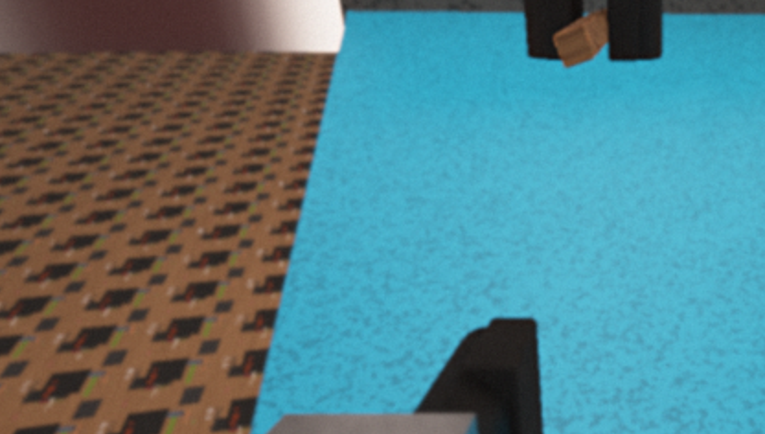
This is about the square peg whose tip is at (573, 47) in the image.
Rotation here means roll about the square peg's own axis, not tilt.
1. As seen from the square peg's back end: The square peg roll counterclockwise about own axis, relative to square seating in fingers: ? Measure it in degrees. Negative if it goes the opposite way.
-19
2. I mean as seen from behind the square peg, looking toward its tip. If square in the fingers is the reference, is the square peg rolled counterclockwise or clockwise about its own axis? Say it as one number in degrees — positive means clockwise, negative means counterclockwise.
19
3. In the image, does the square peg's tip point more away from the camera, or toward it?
toward
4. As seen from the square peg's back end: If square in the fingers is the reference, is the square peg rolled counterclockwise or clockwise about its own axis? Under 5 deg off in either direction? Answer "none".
clockwise
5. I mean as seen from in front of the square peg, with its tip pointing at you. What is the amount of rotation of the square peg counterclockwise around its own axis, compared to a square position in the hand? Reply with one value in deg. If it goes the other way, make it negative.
19
